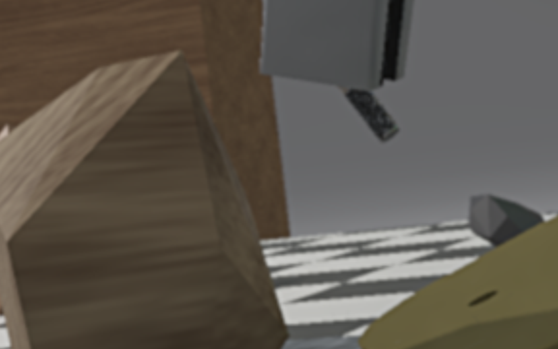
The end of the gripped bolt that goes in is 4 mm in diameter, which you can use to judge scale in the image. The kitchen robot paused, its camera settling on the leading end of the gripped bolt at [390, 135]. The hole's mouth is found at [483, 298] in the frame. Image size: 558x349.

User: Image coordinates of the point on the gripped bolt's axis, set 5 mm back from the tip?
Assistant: [371, 111]
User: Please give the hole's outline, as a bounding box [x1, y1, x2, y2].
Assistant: [468, 290, 498, 306]
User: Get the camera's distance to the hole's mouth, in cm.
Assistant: 26.1 cm
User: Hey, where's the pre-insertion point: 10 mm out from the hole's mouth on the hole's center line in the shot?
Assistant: [455, 242]
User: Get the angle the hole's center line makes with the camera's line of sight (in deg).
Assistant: 79°
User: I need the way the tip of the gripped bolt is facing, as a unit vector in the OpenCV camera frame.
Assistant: [0.59, 0.77, -0.24]
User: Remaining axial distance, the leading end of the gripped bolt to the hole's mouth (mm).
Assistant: 29.8 mm
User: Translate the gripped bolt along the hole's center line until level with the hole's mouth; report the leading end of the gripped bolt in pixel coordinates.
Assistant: [473, 302]
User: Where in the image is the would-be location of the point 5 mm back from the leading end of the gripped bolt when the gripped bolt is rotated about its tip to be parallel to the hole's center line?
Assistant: [376, 107]
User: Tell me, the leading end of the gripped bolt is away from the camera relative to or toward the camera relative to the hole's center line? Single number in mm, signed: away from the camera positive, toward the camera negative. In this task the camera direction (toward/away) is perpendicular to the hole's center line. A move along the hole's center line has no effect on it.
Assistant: 0.6
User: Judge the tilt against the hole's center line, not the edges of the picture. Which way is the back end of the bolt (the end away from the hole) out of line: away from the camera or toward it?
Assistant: Away from the camera
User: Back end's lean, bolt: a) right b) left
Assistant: b
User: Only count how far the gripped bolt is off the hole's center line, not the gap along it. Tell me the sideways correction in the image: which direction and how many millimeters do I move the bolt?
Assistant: Right, 1.7 mm
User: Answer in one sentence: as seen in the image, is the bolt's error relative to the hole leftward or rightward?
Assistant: Its error is leftward.
